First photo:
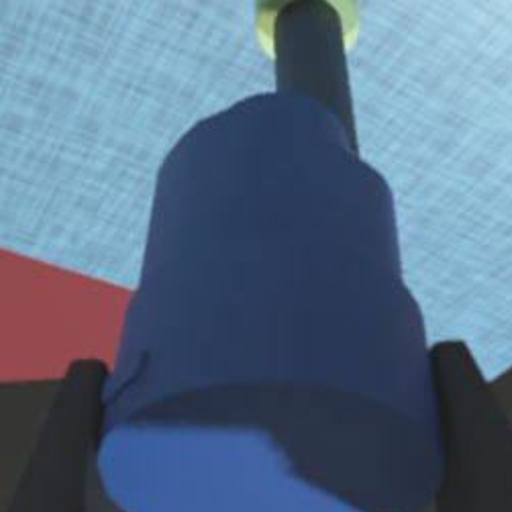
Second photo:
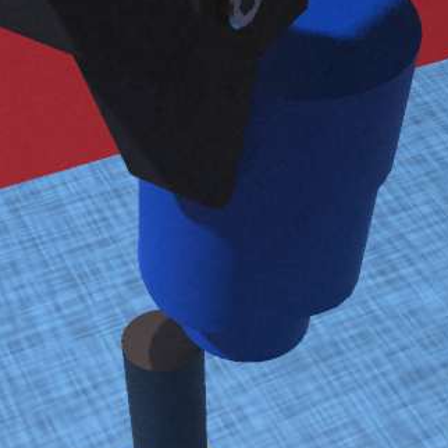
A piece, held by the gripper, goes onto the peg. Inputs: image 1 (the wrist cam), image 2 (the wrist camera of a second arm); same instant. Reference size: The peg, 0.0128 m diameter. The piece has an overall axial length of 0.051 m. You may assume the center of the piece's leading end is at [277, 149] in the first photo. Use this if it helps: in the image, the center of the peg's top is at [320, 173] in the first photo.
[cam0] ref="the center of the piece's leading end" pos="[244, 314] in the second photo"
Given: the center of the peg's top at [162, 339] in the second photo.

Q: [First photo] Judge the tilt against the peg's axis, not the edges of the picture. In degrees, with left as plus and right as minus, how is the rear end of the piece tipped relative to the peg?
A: +2°
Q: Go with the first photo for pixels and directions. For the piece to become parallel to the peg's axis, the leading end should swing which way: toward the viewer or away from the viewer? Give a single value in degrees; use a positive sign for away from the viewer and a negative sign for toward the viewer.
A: -3
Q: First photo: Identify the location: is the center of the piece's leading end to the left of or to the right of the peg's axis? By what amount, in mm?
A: left, 6.0 mm
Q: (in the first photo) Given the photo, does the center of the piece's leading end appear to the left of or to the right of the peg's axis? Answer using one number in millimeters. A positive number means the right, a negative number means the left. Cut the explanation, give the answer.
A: -6.0
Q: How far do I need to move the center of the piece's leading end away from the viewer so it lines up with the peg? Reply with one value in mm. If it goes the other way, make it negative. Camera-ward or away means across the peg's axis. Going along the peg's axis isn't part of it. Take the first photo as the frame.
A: 11.0
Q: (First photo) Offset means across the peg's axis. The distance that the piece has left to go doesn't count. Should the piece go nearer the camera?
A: No
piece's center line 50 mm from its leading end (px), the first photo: [270, 469]
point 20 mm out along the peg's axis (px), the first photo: [329, 273]
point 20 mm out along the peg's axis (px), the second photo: [156, 246]
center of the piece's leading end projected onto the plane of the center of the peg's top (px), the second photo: [244, 340]
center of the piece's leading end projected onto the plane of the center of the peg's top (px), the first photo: [276, 121]
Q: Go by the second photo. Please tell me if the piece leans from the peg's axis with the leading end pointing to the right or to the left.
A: left
